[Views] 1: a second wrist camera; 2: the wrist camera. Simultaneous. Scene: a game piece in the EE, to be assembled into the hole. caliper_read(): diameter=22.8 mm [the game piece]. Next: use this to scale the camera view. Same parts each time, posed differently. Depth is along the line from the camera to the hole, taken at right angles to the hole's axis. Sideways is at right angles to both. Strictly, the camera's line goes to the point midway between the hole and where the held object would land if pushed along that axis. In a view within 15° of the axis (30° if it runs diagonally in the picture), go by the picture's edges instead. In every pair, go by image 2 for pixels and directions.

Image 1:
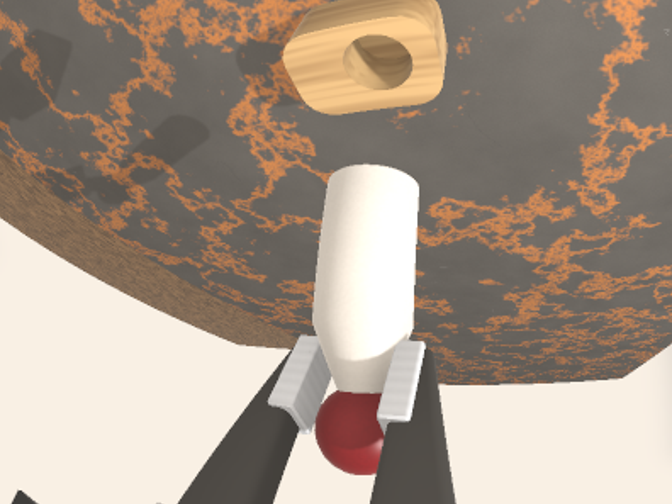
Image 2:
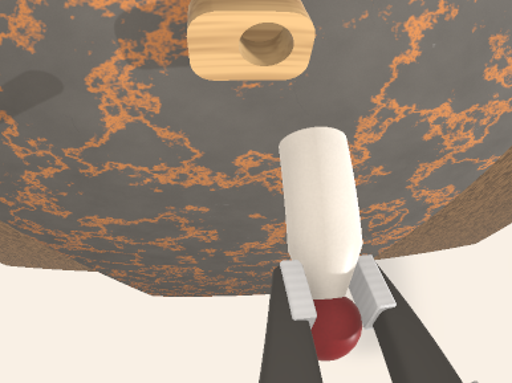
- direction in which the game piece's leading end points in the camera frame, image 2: [0.00, -0.96, 0.29]

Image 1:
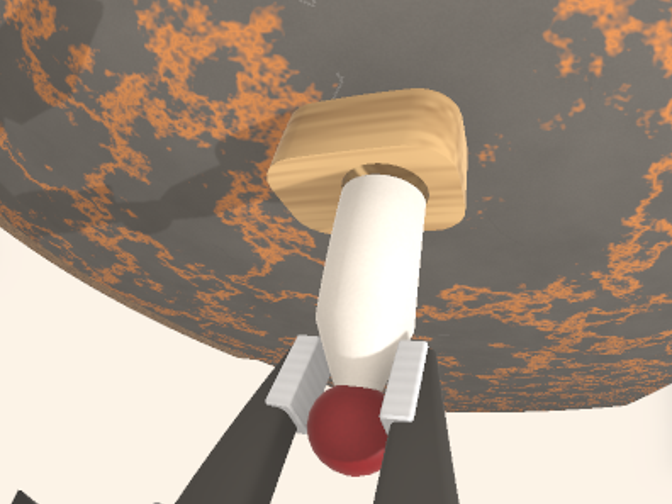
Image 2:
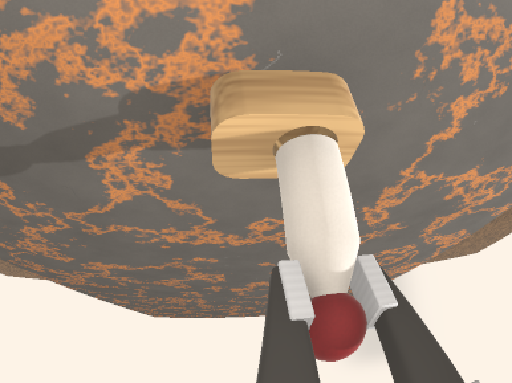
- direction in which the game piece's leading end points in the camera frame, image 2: [0.02, -0.89, 0.46]

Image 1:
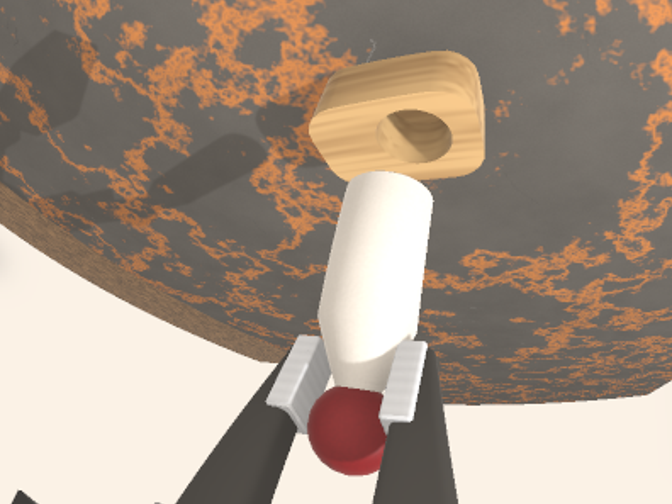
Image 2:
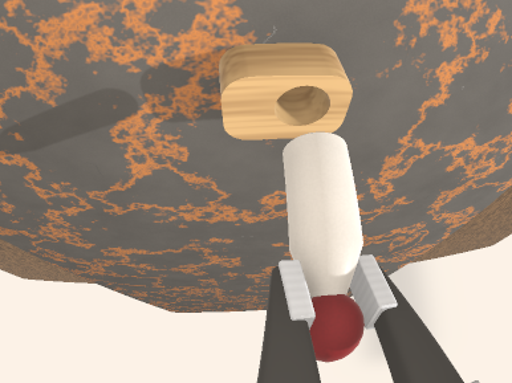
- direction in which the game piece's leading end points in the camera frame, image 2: [0.06, -0.91, 0.42]

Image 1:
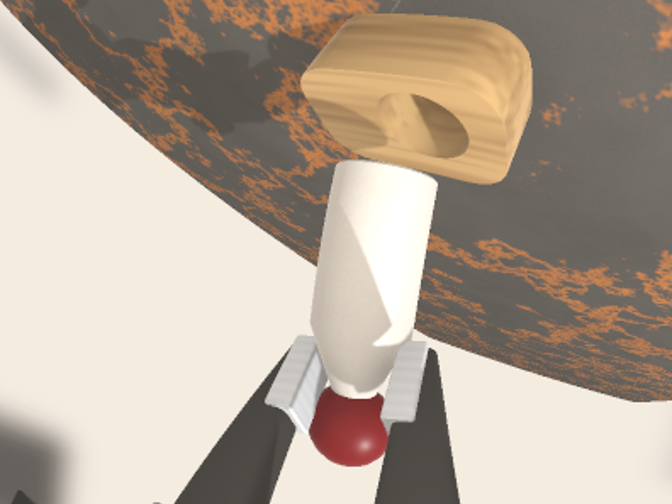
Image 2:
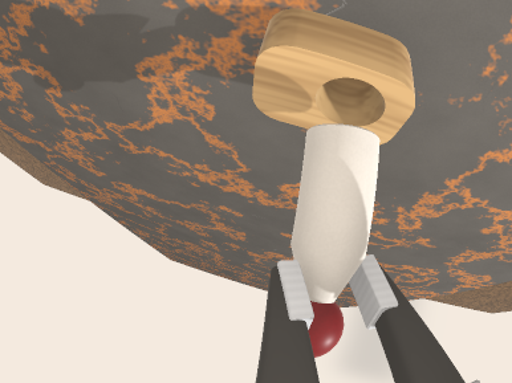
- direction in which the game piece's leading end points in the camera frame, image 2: [0.17, -0.99, 0.03]
